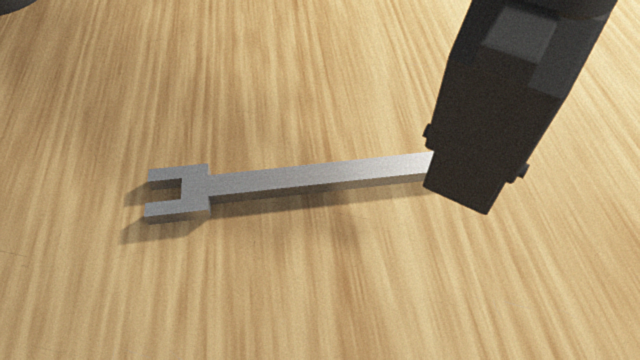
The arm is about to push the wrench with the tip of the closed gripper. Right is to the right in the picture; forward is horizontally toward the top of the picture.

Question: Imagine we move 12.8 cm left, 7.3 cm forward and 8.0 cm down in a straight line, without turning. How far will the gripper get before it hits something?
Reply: About 15.7 cm
